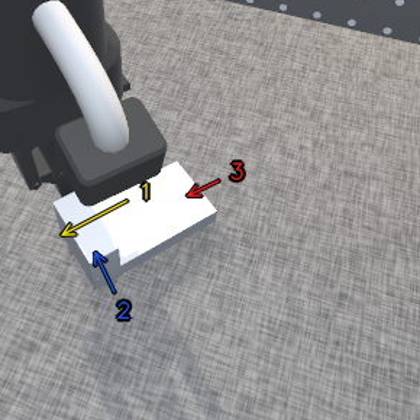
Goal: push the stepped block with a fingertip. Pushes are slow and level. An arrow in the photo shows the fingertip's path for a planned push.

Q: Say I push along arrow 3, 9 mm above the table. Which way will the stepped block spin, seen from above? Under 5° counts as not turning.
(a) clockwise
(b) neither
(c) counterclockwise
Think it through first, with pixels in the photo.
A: The push goes from [218, 180] to [188, 195].
In the photo, it goes mostly left.
The center of mass is at [125, 224].
The push's line passes through the center of mass.
Pushing left, through the center of mass, slides it with almost no turn.
Answer: b
